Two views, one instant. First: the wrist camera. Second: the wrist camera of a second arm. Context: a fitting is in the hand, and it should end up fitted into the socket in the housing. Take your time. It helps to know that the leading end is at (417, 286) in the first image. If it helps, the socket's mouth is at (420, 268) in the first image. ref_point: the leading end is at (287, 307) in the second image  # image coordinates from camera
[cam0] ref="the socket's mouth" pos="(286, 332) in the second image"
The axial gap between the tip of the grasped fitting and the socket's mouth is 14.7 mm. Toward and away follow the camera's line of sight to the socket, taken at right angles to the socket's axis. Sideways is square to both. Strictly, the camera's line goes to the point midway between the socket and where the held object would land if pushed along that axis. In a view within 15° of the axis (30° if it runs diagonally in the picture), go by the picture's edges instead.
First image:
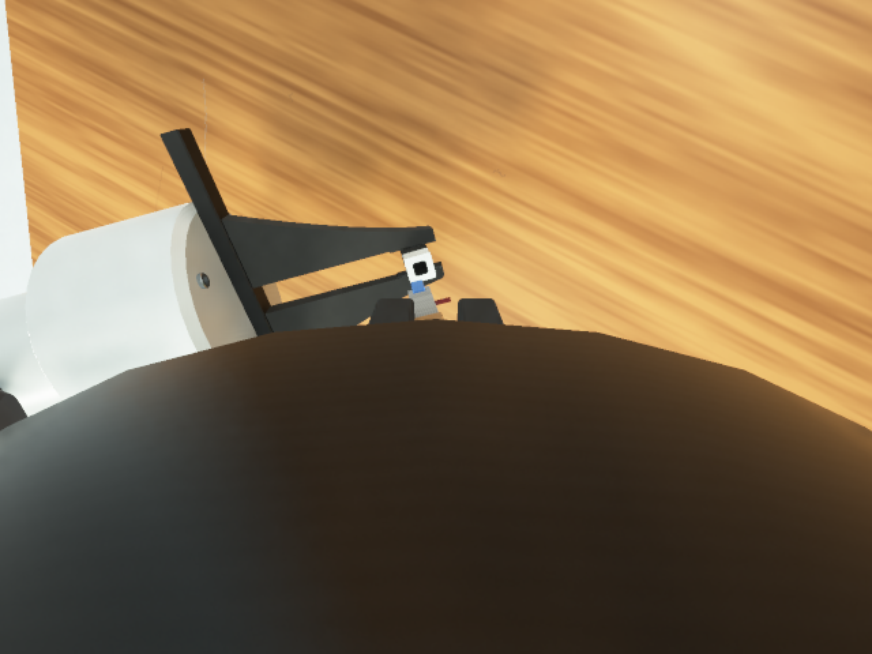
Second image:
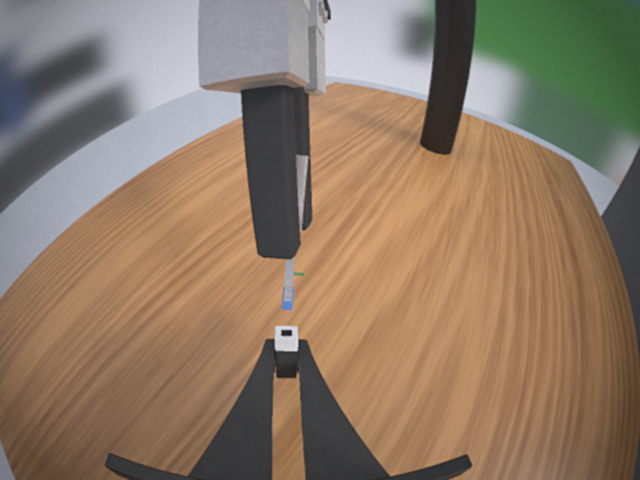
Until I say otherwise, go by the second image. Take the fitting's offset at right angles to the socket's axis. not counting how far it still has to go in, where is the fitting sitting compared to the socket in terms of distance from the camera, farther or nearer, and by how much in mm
nearer, 3 mm
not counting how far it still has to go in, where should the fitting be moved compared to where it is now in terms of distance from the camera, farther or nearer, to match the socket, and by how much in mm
farther, 3 mm
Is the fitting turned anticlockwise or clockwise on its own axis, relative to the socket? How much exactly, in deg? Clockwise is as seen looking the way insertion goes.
Can't tell exactly from this view: probably between 13° clockwise and 15° anticlockwise. A closer look or another angle would help.
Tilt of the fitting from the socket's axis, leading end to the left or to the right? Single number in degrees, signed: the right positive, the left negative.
-1
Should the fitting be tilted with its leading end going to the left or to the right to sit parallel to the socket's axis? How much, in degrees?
Right, 1°
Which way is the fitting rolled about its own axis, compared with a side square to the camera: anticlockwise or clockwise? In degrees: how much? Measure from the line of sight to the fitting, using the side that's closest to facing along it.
Can't tell exactly from this view: probably between 36° clockwise and 5° anticlockwise. A closer look or another angle would help.
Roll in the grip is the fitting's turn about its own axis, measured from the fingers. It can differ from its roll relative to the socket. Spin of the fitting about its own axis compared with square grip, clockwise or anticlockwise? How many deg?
Can't tell exactly from this view: somewhere between 13° clockwise and 15° anticlockwise. I'd look again from closer, or from another side.
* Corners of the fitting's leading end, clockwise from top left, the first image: (410, 282), (422, 279), (424, 290), (412, 293)
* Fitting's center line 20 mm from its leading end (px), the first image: (425, 313)
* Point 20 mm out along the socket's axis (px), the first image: (429, 288)
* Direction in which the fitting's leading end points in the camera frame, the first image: [-0.14, -0.45, 0.88]
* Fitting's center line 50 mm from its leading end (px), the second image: (297, 167)
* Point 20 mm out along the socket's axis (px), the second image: (287, 290)
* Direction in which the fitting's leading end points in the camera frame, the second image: [-0.10, 0.94, 0.33]
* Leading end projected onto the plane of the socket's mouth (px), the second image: (287, 337)
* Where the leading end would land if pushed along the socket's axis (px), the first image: (411, 271)
